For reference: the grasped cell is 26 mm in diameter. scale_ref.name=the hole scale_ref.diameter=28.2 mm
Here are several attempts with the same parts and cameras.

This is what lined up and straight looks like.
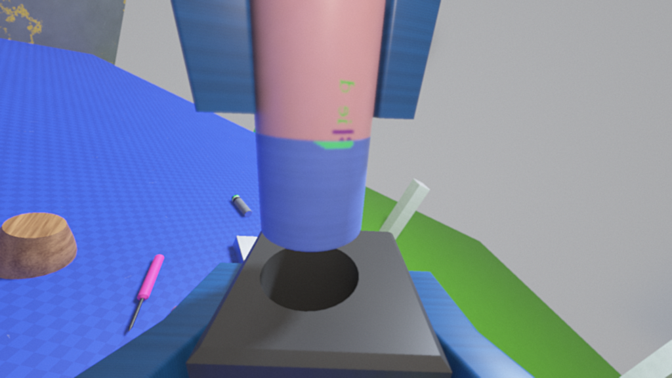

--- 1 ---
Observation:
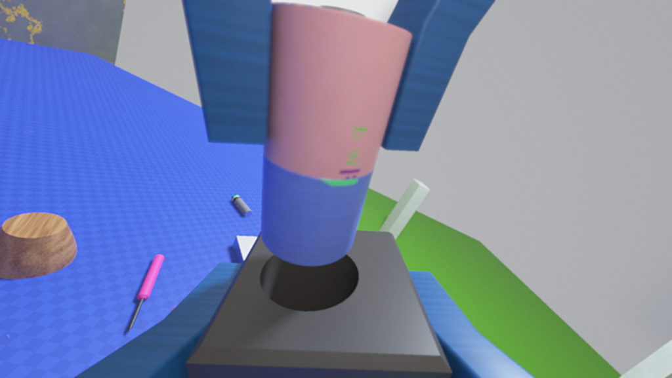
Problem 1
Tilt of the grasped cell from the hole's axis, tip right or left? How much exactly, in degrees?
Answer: 6.1° left
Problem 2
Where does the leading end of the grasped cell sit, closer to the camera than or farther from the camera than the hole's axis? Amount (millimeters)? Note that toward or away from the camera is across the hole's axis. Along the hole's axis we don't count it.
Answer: 3.2 mm farther
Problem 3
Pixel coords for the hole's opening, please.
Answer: [310, 271]
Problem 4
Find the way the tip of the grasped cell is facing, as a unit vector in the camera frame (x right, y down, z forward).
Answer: [-0.18, 0.85, 0.49]
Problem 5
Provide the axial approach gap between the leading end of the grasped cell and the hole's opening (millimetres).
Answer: 11.4

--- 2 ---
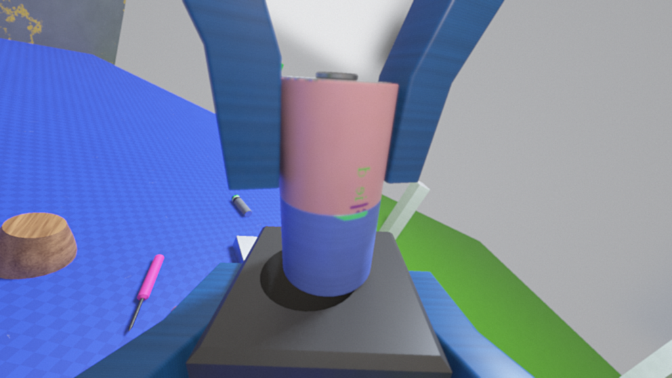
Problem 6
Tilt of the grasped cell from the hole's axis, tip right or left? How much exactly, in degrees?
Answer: 0.3° right
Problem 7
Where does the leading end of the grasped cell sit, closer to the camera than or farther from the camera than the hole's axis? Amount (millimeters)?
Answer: 3.2 mm farther
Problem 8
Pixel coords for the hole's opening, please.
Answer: [310, 271]
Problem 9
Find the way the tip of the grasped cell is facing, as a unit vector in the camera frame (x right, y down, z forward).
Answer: [-0.06, 0.91, 0.42]
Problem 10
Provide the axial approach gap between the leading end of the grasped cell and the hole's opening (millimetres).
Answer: 1.0

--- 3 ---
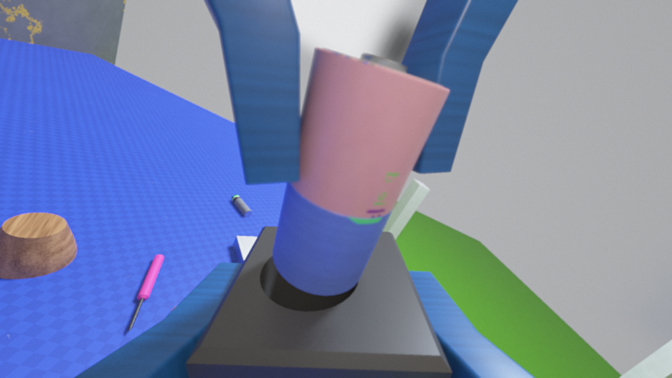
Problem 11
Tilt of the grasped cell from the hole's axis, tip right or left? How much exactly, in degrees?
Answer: 12.0° left
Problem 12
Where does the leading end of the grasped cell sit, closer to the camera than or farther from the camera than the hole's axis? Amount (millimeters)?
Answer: 0.7 mm farther
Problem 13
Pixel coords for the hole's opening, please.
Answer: [310, 271]
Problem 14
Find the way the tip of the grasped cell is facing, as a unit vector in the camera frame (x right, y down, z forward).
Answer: [-0.27, 0.84, 0.47]
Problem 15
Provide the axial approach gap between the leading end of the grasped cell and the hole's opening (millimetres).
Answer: 4.8

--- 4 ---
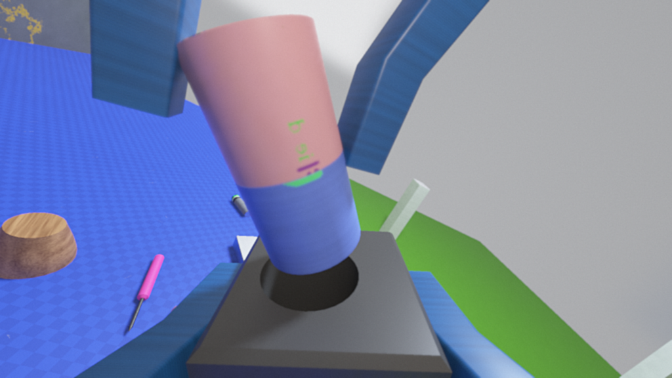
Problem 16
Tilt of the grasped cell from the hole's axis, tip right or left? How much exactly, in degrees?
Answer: 16.4° right
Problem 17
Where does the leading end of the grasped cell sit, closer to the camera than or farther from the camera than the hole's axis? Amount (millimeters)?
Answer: 1.8 mm farther
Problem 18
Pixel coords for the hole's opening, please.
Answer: [310, 271]
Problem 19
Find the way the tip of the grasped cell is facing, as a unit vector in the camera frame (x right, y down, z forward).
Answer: [0.22, 0.87, 0.45]
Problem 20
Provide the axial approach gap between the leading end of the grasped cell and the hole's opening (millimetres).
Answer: 9.6

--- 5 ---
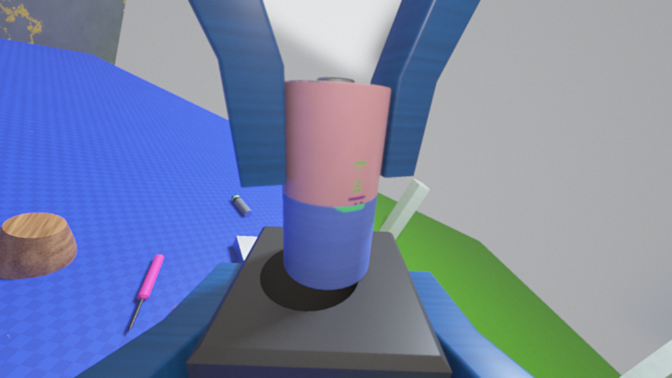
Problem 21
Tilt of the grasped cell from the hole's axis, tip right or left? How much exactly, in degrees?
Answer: 0.0°
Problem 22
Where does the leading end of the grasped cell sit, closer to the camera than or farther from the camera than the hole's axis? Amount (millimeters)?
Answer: 5.3 mm farther
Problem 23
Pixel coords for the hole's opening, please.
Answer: [310, 271]
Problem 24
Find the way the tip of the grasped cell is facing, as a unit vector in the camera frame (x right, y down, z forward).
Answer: [-0.06, 0.93, 0.35]
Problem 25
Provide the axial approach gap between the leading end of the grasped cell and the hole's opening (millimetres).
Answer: 0.2
